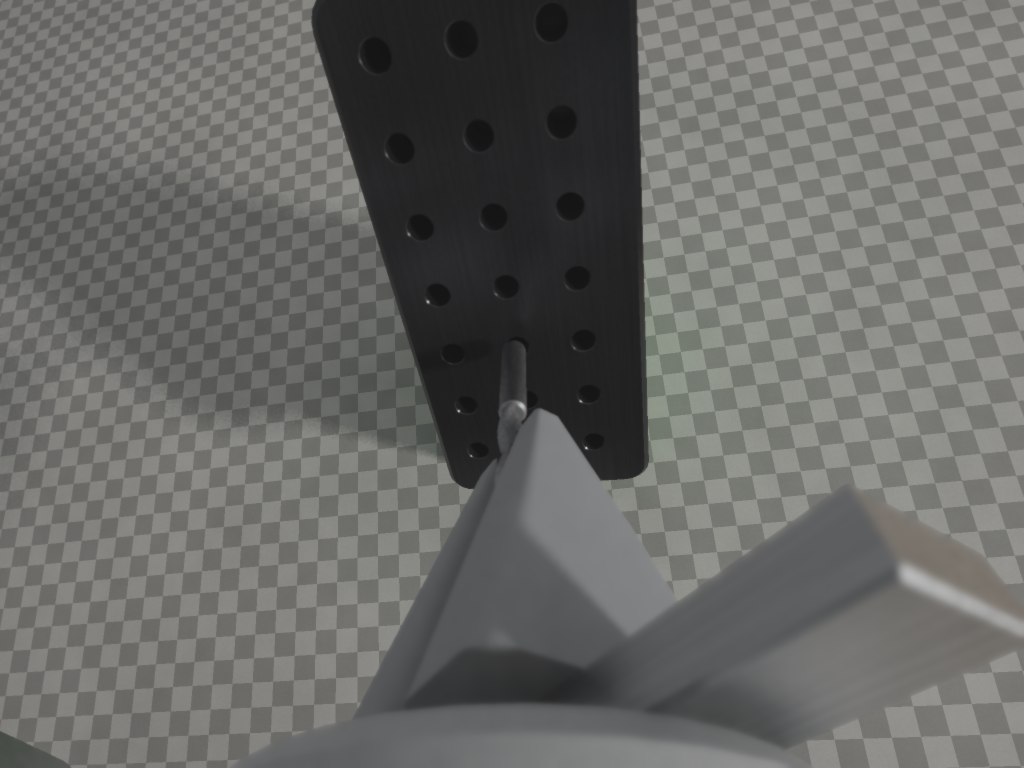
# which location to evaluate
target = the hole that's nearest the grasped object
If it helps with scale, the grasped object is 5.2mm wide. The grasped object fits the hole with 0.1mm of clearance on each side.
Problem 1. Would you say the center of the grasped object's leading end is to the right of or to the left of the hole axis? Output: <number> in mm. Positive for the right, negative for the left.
-0.7
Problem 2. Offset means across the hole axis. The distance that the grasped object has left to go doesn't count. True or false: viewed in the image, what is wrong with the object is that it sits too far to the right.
False
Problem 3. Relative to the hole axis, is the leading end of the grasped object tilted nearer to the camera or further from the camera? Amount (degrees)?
Further, 5.1°
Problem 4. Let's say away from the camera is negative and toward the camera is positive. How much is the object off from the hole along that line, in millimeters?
+2.2 mm
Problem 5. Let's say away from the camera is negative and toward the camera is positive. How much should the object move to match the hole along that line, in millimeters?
-2.2 mm
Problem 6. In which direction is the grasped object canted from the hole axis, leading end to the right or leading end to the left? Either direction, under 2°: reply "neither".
Left
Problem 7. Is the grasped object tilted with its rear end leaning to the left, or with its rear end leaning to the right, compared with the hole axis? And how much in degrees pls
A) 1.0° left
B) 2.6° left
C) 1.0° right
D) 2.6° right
D
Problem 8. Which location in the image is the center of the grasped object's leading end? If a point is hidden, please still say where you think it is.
(513, 349)
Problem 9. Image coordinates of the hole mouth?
(517, 347)
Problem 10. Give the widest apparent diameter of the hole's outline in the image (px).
23 px
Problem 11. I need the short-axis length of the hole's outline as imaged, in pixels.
20 px
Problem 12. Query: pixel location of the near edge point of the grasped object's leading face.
(514, 341)
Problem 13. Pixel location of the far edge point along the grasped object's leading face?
(513, 358)
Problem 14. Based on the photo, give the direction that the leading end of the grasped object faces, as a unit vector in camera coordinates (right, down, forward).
[0.01, -0.51, 0.86]
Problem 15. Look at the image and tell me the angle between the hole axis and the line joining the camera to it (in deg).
31.8°
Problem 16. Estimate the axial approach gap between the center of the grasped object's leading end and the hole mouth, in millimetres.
4.7 mm
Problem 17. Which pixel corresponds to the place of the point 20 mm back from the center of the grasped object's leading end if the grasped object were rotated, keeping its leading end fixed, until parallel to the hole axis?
(507, 404)
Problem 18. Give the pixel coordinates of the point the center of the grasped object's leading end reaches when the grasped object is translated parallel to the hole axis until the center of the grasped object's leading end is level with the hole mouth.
(515, 339)
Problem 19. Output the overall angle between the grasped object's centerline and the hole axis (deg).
5.7°
